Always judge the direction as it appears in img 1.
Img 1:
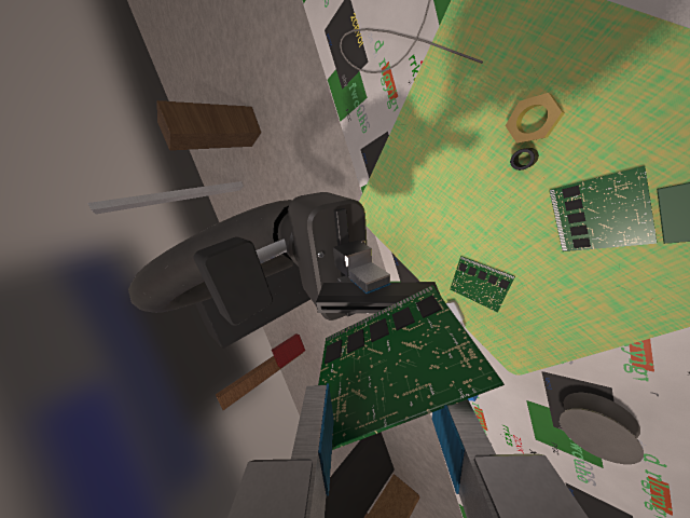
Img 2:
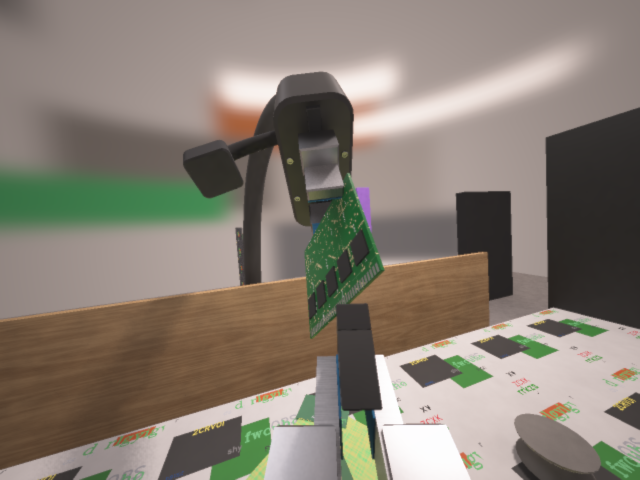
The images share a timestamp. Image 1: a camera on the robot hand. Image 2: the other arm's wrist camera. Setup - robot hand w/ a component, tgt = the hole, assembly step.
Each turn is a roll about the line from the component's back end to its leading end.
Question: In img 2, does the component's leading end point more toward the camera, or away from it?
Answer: toward
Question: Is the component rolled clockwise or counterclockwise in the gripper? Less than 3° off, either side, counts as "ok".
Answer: counterclockwise
